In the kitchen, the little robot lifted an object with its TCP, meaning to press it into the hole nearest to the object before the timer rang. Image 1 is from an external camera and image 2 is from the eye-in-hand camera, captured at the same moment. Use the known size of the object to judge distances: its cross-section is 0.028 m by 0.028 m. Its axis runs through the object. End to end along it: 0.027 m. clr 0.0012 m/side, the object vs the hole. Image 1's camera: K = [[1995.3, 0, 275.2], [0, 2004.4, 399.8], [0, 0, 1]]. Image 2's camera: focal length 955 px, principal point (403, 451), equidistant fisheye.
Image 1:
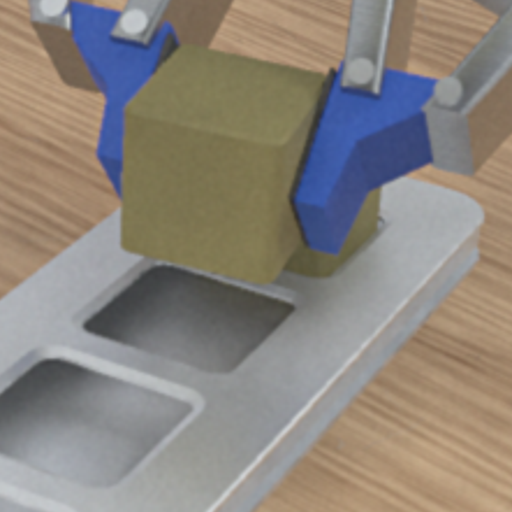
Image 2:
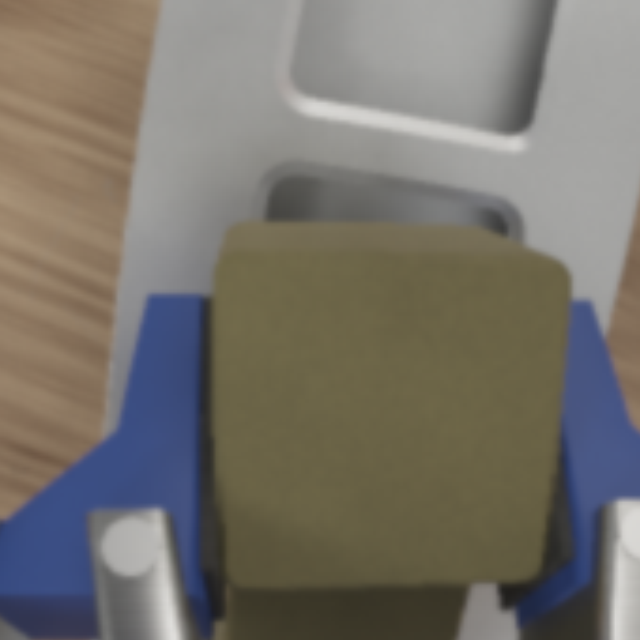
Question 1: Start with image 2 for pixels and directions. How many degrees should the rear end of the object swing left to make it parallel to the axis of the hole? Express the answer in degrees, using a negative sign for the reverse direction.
-1
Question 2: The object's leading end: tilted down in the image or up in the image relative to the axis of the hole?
Down
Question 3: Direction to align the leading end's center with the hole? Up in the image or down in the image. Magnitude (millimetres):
0.5 mm up
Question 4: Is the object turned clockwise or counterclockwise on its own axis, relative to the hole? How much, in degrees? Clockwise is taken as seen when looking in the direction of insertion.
8° counterclockwise
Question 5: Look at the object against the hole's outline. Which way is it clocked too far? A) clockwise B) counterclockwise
B
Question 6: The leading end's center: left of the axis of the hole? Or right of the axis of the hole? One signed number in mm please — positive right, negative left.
-4.4
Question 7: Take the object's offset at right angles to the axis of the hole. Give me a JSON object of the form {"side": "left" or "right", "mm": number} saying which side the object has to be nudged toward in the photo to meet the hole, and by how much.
{"side": "right", "mm": 4.4}
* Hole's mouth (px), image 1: (191, 311)
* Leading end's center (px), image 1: (220, 232)
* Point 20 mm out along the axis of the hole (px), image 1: (196, 212)
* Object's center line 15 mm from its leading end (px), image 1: (225, 156)
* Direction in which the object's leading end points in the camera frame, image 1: [-0.07, 0.81, 0.58]
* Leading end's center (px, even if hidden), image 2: (355, 353)
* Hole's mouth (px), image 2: (374, 312)
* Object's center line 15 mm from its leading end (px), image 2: (373, 390)
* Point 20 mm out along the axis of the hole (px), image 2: (401, 355)
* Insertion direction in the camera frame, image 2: [-0.17, -0.36, 0.92]
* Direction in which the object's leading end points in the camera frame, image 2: [-0.15, -0.32, 0.94]
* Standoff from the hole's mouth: 16.7 mm
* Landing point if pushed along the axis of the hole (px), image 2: (339, 318)
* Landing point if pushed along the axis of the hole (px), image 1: (215, 314)
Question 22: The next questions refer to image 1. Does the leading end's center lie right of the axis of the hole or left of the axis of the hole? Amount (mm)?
4.4 mm right
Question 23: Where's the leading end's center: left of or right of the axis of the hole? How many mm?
4.4 mm right
